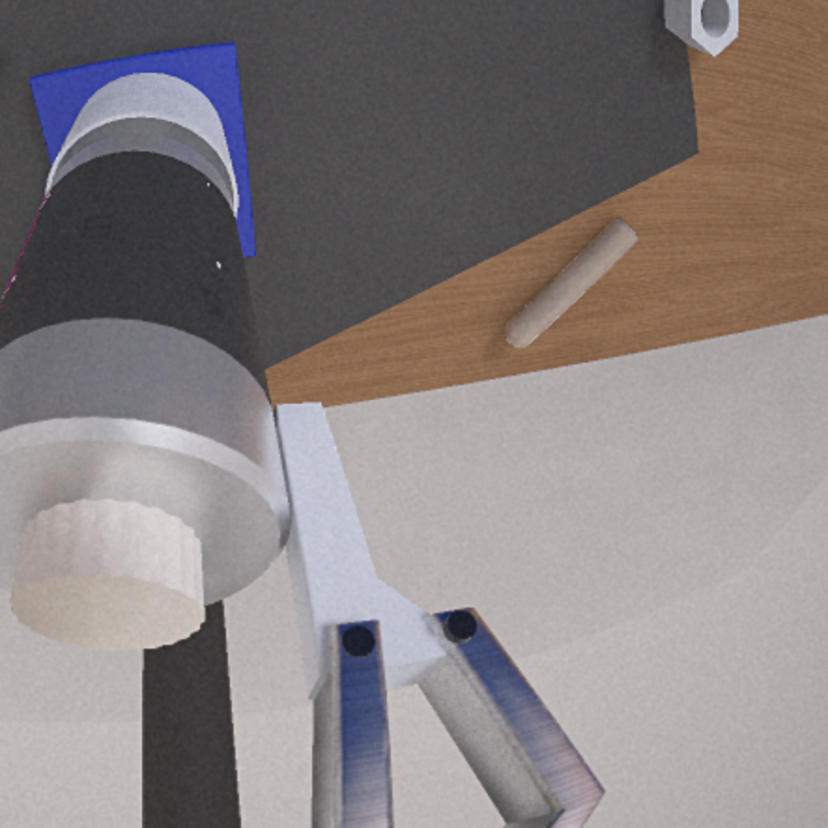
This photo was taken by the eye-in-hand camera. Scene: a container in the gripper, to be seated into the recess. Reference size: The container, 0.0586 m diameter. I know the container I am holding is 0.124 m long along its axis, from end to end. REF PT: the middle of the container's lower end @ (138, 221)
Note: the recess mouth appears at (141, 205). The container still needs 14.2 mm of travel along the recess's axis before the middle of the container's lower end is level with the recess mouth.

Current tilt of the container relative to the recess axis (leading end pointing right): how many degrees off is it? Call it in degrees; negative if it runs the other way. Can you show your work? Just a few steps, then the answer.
Leading end at (138, 221)
50 mm back along its center line: (128, 317)
If it were straight, that would be at (128, 317)
The difference has a component of 0.4 px left
At about 4.22 px/mm, that's 0.4 / 4.22 = 0.1 mm
Its tail end leans asin(0.1 / 50) = 0° that way
So: 0
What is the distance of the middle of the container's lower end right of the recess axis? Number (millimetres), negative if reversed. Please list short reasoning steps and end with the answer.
Leading end at (138, 221), recess at (141, 205)
Gap along the axis ≈ 14.2 mm
Pushed straight in, it lands at (140, 201)
Its miss has a component of 0.7 px left
Scale that way ≈ 3.03 px/mm
Offset = 0.7 / 3.03 = 0.2 mm
So: -0.2
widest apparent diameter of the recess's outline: 184 px
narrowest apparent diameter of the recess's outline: 164 px
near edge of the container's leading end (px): (148, 138)
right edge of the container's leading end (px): (225, 230)
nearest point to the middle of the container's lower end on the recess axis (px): (139, 224)
